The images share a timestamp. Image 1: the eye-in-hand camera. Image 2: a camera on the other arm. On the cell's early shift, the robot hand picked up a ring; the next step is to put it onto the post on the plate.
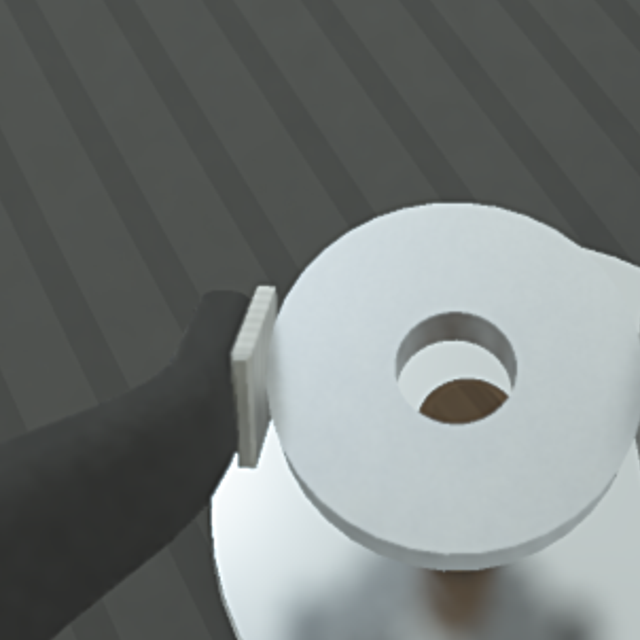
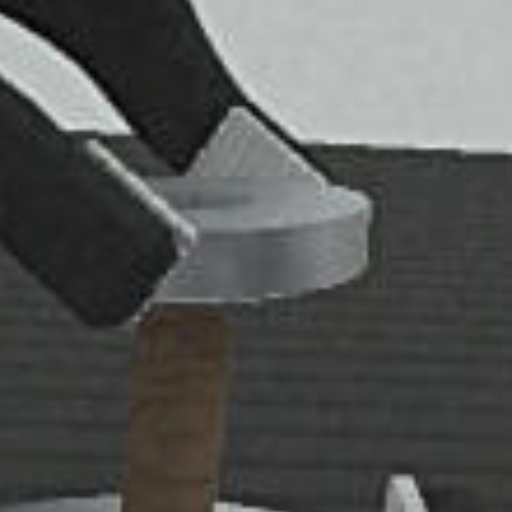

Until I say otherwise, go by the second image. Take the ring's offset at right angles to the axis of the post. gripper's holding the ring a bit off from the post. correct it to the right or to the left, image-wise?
to the left

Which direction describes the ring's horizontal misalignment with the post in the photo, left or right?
Right

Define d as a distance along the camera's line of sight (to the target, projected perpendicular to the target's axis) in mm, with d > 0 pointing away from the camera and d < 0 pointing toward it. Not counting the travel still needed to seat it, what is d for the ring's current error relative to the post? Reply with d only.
1.8

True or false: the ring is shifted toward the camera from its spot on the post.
False

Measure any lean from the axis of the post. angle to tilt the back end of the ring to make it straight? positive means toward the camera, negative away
+2°

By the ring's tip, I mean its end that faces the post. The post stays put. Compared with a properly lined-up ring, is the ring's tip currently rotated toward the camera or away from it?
The tip is rotated 2° toward the camera.

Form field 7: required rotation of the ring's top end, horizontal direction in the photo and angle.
Right, 5°

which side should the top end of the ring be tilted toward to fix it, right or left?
right

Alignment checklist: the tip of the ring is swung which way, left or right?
right
